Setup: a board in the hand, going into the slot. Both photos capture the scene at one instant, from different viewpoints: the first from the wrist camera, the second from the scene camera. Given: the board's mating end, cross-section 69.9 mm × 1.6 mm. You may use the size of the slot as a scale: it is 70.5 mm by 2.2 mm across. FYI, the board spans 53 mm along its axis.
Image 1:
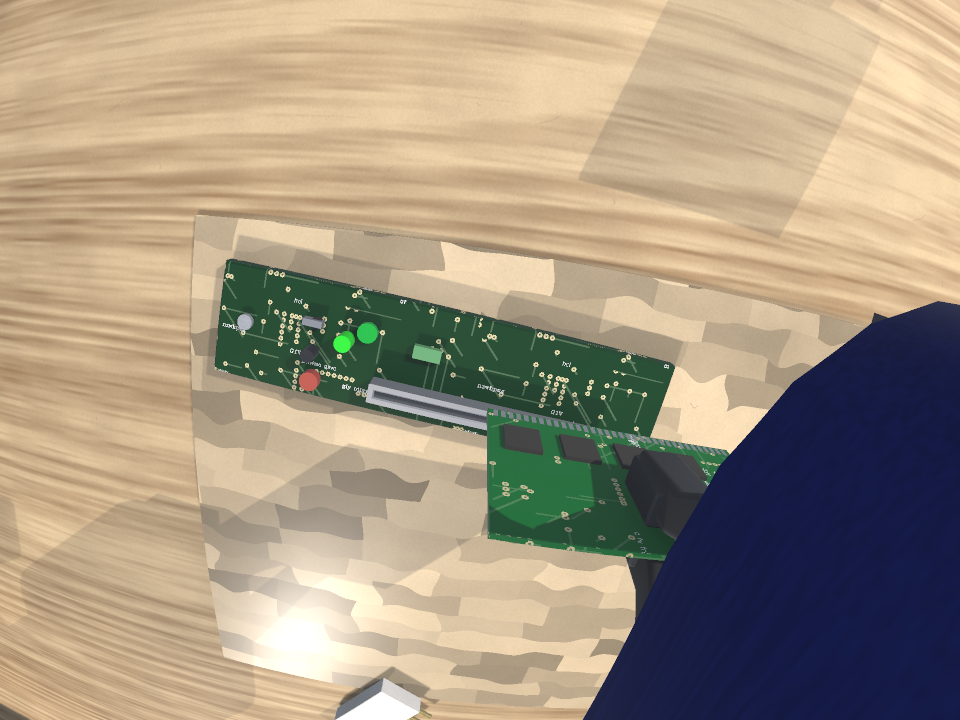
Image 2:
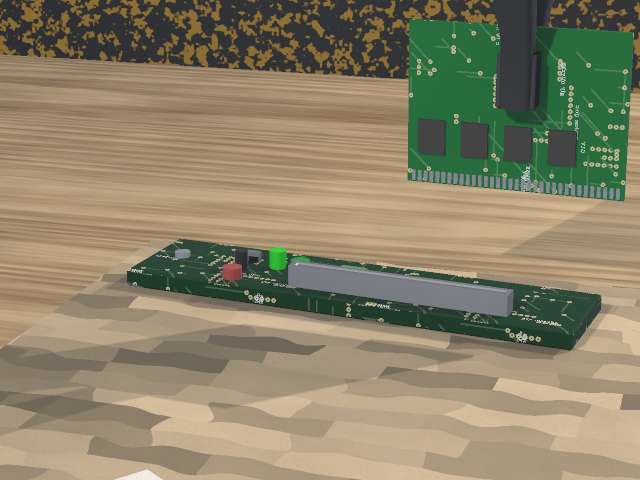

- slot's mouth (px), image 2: (398, 277)
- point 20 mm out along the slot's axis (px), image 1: (482, 447)
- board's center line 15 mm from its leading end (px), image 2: (515, 144)
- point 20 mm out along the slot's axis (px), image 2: (399, 217)
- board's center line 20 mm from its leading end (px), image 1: (633, 471)

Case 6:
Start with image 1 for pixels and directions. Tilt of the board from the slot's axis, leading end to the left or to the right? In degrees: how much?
1.1 degrees right

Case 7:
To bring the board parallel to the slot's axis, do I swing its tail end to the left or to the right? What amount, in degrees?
1.1 degrees right

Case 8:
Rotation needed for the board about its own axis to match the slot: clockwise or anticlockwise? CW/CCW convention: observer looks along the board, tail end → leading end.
clockwise

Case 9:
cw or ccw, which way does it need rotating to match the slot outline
cw
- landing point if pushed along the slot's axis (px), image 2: (510, 275)

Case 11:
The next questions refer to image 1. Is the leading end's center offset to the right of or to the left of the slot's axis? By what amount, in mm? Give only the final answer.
36.1 mm right

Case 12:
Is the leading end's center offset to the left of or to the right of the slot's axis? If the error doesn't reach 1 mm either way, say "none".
right
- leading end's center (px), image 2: (513, 190)
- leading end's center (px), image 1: (614, 433)
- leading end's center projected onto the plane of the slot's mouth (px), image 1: (593, 396)

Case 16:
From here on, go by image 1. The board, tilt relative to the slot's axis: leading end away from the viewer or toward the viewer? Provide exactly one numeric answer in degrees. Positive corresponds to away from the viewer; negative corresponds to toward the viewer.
-1.7
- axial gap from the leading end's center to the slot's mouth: 28.7 mm
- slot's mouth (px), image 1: (482, 419)
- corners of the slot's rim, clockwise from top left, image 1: (376, 391), (585, 439), (583, 444), (375, 398)

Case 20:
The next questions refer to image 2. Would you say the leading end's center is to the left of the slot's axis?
no

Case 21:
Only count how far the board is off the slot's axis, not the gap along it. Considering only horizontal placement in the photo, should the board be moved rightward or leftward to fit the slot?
It should be moved leftward.

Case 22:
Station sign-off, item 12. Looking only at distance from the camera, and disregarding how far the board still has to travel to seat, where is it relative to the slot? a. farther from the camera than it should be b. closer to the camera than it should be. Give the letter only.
a
